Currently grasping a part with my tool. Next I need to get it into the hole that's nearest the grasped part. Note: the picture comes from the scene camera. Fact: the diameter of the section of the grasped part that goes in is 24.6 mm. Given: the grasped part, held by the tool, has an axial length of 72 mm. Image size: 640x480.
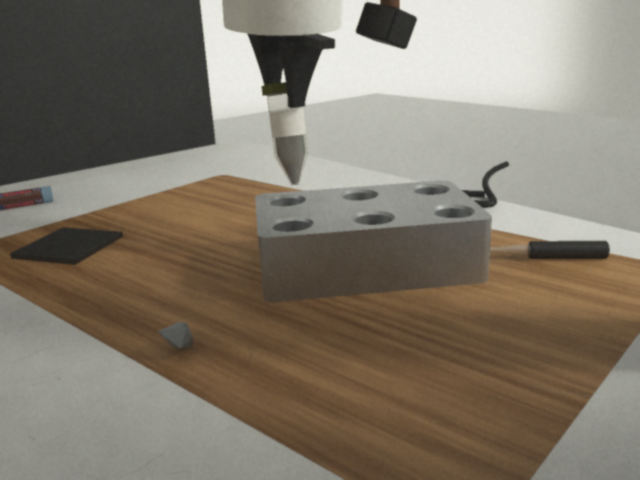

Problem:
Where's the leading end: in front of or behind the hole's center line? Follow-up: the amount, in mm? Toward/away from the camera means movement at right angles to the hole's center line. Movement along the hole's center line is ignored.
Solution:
Hard to tell from this view: somewhere between 1.0 mm in front and 10.0 mm behind. A closer look or another angle would help.
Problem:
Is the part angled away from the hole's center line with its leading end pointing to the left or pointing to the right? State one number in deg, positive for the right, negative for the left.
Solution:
+4
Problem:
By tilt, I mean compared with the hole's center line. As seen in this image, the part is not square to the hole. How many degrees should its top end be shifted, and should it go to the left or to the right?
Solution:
4 degrees, to the right
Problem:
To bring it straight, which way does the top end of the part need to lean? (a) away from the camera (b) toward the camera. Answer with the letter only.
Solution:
b
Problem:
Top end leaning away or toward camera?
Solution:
away
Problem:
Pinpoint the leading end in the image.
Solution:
x=295, y=184
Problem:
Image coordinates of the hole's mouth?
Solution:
x=286, y=200
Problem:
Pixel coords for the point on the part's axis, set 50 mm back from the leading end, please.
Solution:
x=286, y=115
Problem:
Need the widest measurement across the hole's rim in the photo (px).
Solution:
34 px
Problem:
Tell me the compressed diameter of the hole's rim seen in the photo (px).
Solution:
10 px
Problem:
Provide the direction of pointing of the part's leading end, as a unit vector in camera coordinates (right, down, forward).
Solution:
[0.12, 0.97, 0.21]
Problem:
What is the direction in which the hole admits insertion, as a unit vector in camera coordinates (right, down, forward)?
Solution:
[0.04, 0.93, 0.37]
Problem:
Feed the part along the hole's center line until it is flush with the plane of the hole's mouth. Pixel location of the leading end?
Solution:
x=296, y=199
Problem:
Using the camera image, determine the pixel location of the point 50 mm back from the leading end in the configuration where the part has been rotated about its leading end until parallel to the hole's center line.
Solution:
x=291, y=115
